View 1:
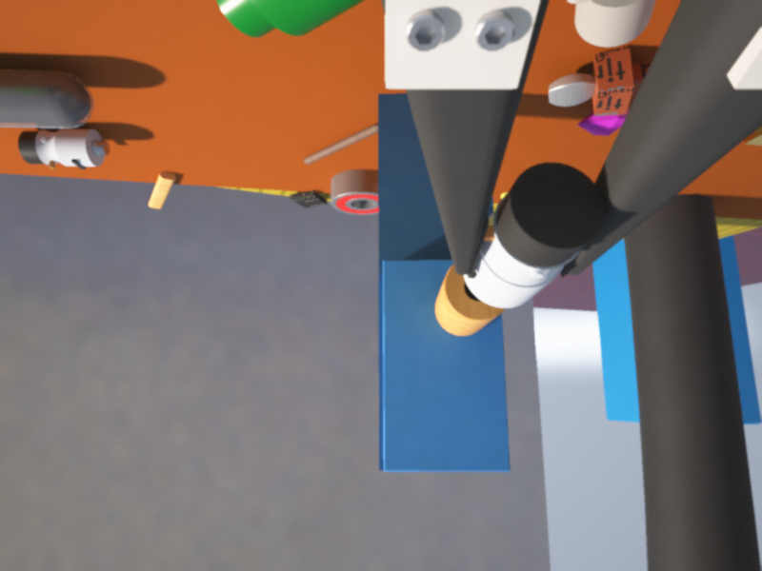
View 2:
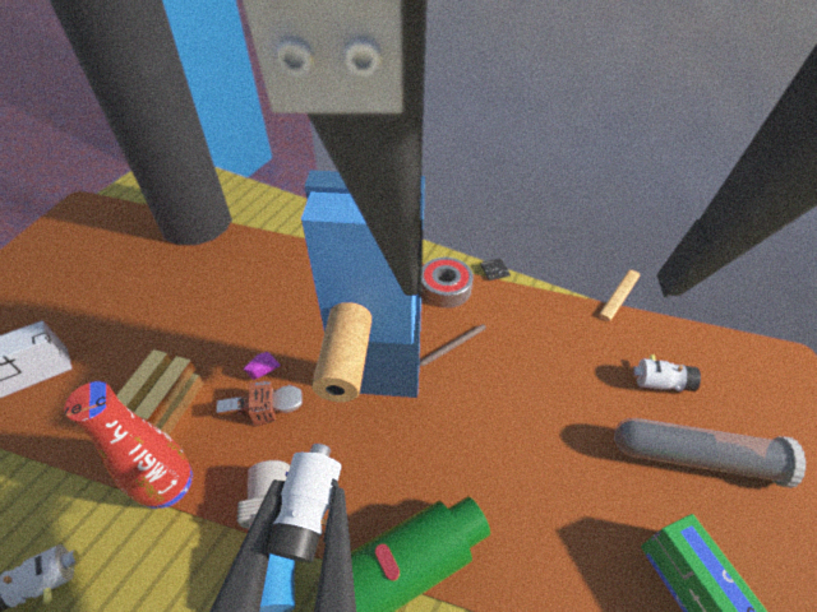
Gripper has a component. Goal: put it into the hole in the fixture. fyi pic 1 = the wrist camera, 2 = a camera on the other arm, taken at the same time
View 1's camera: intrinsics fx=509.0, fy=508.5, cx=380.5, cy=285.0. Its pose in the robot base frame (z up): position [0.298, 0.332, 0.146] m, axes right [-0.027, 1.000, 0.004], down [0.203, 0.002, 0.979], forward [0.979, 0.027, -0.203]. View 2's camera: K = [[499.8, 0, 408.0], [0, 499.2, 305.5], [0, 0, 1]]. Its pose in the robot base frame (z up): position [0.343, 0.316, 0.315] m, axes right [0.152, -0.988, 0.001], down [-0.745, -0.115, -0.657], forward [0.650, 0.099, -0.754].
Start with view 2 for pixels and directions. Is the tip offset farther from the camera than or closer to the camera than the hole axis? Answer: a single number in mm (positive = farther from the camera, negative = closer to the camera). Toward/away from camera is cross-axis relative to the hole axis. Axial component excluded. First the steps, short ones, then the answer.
View 2: tip at (321, 447), hole at (335, 390)
View 1: tip at (495, 277), hole at (478, 287)
Let g be the gap along the axis, d the offset away from view 2's camera, and s the offset to the right in view 2
s ≈ -0.8 mm
In view 2 it looks 24.4 mm out along the axis: 0.86 g + 0.5 d = 24.4
In view 1 it looks 4.7 mm out along the axis: 0.25 g + 0.88 d - 0.41 s = 4.7
Solving: g = 30.5 mm, d = -3.7 mm
So: -3.7
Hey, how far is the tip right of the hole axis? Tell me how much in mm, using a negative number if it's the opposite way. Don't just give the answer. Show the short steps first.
Tip at (321, 447), hole at (335, 390)
Gap along the axis ≈ 30.2 mm
Pushed straight in, it lands at (334, 386)
Its miss has a component of 1.7 px left
Scale that way ≈ 2.16 px/mm
Offset = 1.7 / 2.16 = 0.8 mm
So: -0.8
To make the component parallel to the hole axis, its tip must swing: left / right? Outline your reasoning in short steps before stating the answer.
Tip at (321, 447)
30 mm back along its center line: (299, 521)
If it were straight, that would be at (305, 520)
The difference has a component of 5.7 px left
At about 2.6 px/mm, that's 5.7 / 2.6 = 2.2 mm
Its tail end leans asin(2.2 / 30) = 4° that way, so its tip points right
So: Left
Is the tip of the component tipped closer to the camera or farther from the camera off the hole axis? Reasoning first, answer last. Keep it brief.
Tip at (321, 447)
30 mm back along its center line: (299, 521)
If it were straight, that would be at (305, 520)
The difference has a component of 3.1 px farther from the camera
At about 0.8 px/mm, that's 3.1 / 0.8 = 3.9 mm
Its tail end leans asin(3.9 / 30) = 7° that way, so its tip points closer to the camera
So: Closer
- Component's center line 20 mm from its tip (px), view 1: (519, 249)
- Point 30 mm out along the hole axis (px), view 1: (494, 265)
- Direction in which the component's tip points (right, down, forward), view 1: [-0.06, 0.31, 0.95]
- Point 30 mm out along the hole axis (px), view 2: (322, 450)
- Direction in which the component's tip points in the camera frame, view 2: [0.18, -0.81, 0.56]
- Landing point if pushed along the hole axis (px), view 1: (478, 297)
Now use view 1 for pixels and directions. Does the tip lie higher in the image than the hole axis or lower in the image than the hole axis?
Lower
